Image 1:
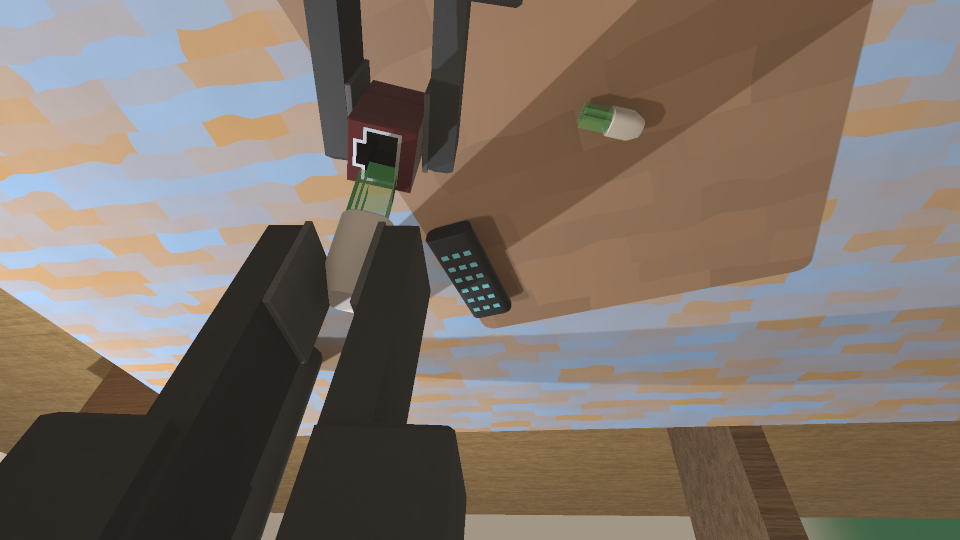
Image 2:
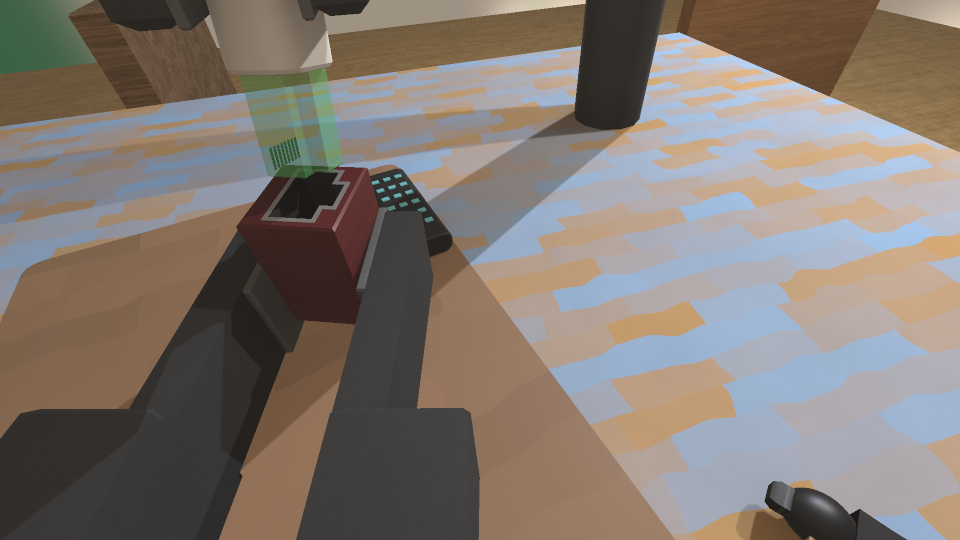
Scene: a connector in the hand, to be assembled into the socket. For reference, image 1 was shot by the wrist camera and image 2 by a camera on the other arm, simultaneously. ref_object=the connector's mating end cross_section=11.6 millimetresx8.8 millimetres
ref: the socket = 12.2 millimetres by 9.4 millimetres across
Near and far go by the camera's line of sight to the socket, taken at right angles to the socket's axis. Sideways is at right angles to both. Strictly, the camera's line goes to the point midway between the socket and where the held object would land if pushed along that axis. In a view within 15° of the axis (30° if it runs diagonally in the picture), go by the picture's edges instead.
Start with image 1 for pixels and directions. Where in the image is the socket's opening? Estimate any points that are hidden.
(380, 158)
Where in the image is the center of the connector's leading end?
(382, 180)
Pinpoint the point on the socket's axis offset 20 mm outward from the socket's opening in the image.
(359, 204)
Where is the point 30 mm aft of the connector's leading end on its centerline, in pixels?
(351, 287)
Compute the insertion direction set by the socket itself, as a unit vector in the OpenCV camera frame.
[0.04, -0.67, 0.74]
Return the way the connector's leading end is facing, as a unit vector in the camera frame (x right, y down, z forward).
[0.10, -0.85, 0.51]
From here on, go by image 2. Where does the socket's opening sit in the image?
(305, 193)
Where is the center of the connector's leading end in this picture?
(306, 166)
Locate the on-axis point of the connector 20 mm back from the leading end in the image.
(274, 31)
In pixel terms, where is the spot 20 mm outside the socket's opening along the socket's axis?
(250, 69)
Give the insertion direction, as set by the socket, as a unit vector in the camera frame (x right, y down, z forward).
[0.05, 0.67, 0.74]
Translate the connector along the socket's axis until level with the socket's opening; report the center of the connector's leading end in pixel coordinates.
(310, 175)
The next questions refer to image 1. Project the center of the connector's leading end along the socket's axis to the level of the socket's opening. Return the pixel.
(384, 176)
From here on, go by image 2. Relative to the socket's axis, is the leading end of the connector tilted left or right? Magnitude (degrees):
Left, 9°
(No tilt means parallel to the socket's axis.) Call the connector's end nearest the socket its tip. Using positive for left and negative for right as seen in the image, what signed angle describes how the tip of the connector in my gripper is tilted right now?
9°
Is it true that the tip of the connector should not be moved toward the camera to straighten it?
Yes
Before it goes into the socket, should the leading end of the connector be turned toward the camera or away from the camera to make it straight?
away
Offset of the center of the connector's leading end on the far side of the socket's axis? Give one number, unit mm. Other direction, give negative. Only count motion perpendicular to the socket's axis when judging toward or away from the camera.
4.7
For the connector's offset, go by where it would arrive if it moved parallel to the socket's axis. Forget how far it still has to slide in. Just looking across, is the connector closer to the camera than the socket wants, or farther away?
farther away
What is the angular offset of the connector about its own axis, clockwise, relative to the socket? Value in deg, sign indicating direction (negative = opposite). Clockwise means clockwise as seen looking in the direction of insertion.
3
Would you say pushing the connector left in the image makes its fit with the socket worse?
No
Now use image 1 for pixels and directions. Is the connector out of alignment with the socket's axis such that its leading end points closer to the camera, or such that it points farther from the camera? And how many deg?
Closer, 16°
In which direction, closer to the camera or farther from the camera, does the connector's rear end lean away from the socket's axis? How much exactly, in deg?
Farther, 16°
